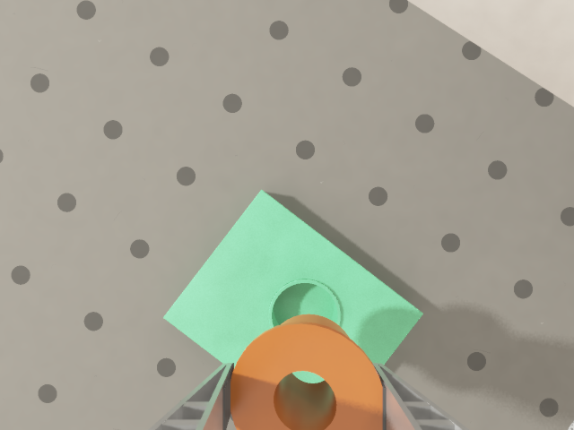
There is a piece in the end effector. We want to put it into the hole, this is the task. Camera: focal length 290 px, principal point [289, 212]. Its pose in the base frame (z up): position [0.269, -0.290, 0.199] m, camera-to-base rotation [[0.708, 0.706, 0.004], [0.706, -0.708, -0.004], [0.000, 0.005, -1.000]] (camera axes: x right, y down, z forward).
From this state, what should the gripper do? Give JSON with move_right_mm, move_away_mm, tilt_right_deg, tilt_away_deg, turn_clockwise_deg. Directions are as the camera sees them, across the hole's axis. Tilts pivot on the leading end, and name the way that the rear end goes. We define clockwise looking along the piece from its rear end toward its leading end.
{"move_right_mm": 0.1, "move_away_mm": -2.1, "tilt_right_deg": 8, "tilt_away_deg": 2, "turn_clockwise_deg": 0}

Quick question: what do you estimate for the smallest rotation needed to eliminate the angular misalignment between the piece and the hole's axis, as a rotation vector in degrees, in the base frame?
[-5, 6, 0]

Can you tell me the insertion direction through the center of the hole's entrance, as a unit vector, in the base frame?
[0.00, 0.00, -1.00]

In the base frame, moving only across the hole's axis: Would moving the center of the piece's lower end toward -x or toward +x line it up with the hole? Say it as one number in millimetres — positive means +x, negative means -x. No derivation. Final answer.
-1.6

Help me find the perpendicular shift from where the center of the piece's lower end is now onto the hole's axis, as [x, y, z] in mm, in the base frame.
[-1.6, 1.4, 0.0]
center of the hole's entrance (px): [304, 315]
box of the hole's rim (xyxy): [271, 282, 337, 348]
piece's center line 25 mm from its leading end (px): [305, 394]
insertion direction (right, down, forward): [0.00, -0.01, 1.00]
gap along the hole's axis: 45.7 mm
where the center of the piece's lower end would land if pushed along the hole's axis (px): [305, 319]
